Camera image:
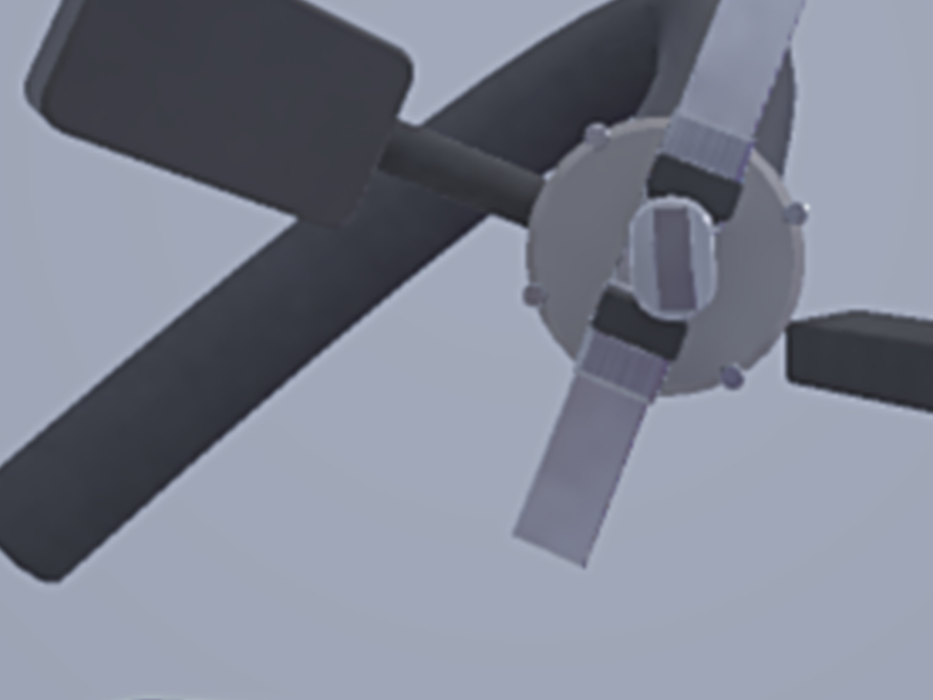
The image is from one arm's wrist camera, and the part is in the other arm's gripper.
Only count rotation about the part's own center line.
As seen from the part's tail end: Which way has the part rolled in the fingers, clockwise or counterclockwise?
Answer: clockwise
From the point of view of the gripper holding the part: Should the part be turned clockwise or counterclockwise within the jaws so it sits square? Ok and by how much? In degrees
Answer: counterclockwise, 25 degrees
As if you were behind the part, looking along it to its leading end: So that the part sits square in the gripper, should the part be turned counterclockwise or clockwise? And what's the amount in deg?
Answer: counterclockwise, 25 degrees
